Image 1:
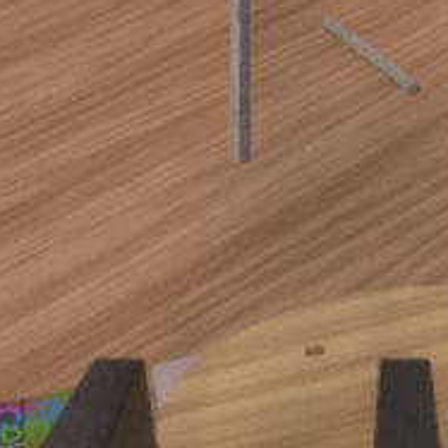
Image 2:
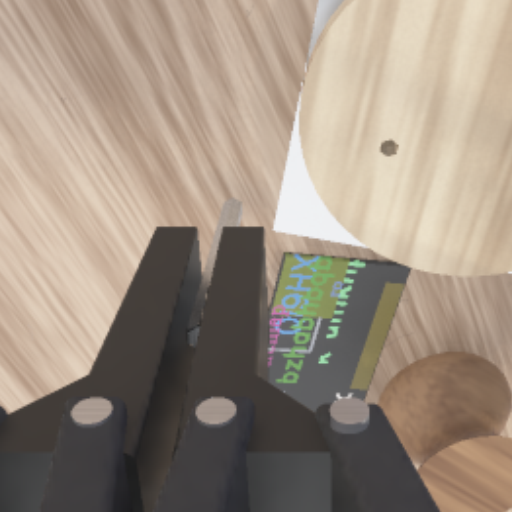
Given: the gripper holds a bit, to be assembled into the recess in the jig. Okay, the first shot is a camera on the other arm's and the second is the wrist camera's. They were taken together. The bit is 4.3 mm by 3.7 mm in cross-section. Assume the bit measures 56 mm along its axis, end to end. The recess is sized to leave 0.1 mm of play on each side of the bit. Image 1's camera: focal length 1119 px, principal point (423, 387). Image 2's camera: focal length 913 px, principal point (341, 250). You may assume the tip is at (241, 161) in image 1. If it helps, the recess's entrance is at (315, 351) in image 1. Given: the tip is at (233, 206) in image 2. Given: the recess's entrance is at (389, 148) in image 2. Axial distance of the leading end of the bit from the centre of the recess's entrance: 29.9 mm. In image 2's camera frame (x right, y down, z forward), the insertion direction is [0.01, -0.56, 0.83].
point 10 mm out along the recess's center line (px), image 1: (306, 305)
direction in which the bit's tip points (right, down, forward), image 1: [-0.07, 0.89, 0.45]
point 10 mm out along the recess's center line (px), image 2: (390, 169)
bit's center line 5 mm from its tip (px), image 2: (231, 215)
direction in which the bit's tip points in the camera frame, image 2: [-0.02, -0.39, 0.92]
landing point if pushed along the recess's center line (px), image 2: (247, 139)
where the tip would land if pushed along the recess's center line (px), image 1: (268, 291)
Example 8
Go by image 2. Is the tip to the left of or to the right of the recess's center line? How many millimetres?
left, 32.6 mm
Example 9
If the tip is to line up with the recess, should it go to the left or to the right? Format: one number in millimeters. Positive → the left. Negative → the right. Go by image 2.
-32.6
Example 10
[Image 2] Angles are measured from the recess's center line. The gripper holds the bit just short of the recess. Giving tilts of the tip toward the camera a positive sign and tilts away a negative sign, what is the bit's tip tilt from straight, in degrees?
-11°
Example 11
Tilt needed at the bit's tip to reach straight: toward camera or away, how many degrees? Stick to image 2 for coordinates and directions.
Toward, 11°
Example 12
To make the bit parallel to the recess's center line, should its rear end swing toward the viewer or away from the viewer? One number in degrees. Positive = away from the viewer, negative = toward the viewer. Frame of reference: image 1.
-1
